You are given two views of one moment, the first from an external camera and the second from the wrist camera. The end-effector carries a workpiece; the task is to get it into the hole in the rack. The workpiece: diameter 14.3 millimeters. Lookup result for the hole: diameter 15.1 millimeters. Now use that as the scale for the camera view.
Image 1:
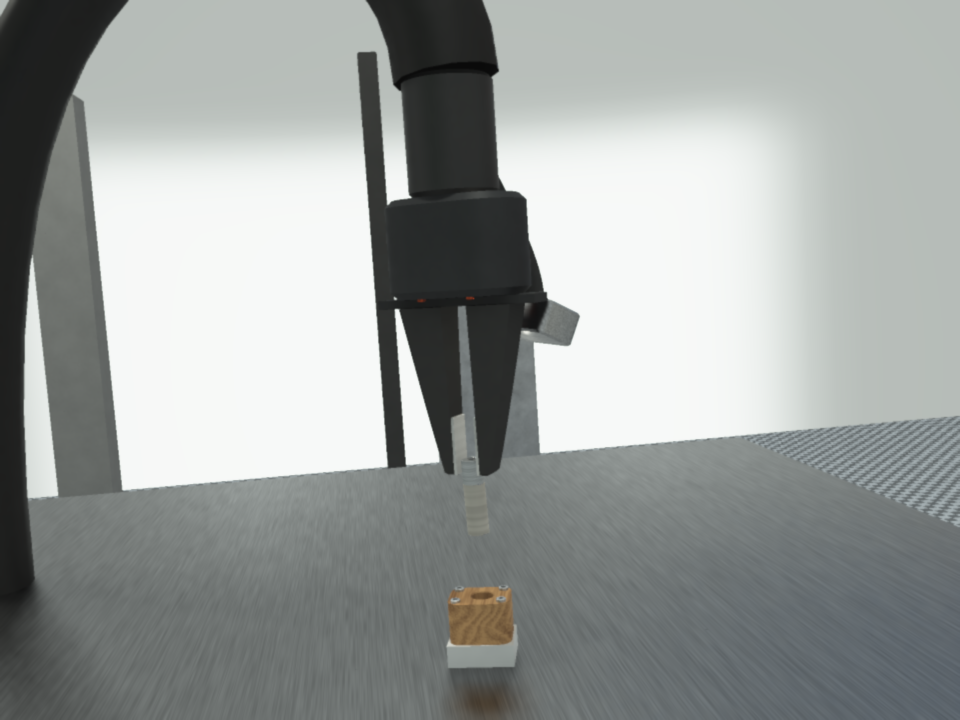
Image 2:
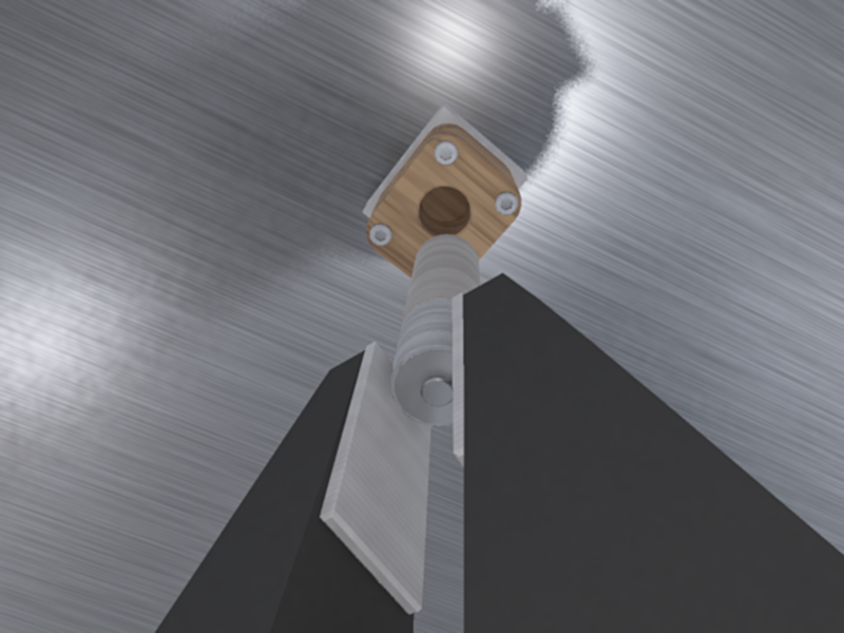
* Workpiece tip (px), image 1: [478, 533]
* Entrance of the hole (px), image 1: [482, 595]
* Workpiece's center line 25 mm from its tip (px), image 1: [475, 496]
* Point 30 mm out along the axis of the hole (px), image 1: [479, 551]
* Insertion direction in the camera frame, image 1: [0.06, 0.99, 0.09]
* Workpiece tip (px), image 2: [447, 264]
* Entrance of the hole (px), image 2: [444, 212]
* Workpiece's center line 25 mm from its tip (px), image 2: [443, 313]
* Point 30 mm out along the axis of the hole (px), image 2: [443, 245]
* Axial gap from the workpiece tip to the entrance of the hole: 43 mm
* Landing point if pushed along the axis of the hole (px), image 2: [447, 213]
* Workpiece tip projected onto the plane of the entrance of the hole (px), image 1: [482, 595]

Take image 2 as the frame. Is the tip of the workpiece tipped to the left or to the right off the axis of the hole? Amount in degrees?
1 degree right

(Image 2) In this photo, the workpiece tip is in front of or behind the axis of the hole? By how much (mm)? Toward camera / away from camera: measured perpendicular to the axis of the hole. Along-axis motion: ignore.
0 mm

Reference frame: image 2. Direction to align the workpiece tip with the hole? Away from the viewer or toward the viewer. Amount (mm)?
0 mm

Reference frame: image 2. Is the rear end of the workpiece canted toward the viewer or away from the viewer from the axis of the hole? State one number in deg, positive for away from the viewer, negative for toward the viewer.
1
